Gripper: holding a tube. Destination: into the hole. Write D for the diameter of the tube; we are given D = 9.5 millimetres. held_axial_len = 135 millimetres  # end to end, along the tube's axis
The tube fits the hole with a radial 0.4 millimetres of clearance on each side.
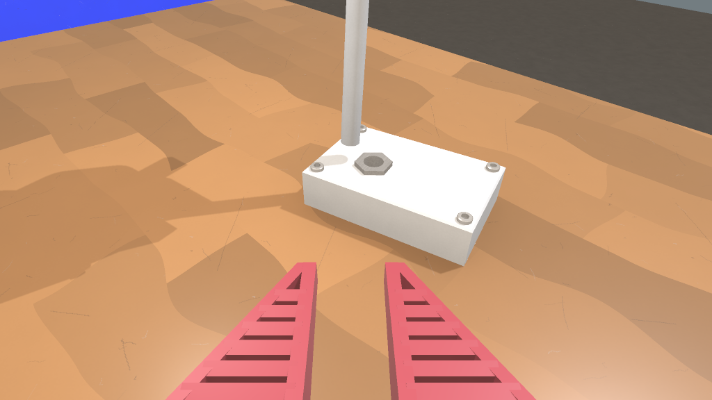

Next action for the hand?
Tilt the tube's tail end 3 degrees toward the viewer, pivoting on its bottom. Move the tube 12.1 mm to the right and 6.4 mm toward the viewer. Then push it straight in.
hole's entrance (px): (373, 161)
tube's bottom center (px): (350, 141)
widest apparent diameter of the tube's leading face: 19 px
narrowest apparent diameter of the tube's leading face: 9 px
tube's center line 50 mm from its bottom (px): (355, 40)
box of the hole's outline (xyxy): [363, 155, 383, 167]
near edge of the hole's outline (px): (373, 167)
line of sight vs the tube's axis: 62 degrees
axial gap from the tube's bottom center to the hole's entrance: 7.2 mm
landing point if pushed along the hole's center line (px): (350, 153)
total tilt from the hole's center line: 4 degrees
